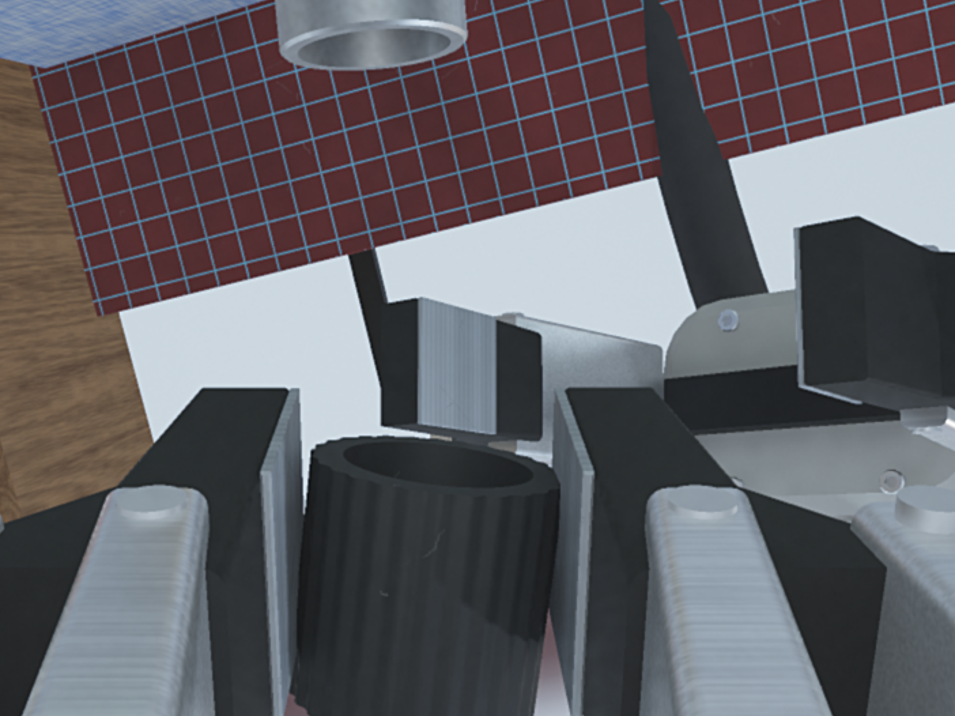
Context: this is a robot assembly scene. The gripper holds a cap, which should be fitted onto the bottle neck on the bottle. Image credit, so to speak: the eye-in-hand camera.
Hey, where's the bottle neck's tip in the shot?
(374, 49)

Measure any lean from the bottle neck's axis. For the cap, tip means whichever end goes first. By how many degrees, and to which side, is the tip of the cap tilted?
11.3° to the right

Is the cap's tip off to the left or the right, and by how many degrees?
The right, 11.3°

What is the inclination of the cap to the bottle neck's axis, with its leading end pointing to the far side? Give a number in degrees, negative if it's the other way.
-6.1

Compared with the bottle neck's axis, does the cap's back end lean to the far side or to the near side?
far side

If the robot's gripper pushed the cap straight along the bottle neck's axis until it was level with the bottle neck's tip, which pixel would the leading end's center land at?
(402, 55)

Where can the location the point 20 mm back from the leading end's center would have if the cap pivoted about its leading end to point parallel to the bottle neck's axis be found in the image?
(456, 675)

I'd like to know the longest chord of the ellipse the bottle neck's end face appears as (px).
187 px

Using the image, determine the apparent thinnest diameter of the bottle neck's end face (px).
45 px

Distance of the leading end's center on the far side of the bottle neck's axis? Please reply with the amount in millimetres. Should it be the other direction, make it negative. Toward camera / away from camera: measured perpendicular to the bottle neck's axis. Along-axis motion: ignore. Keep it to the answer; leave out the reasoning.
3.4

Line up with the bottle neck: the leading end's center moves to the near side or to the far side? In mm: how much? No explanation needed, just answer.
near side, 3.4 mm

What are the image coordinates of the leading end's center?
(438, 463)

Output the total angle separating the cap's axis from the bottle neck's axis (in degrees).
12.8 degrees
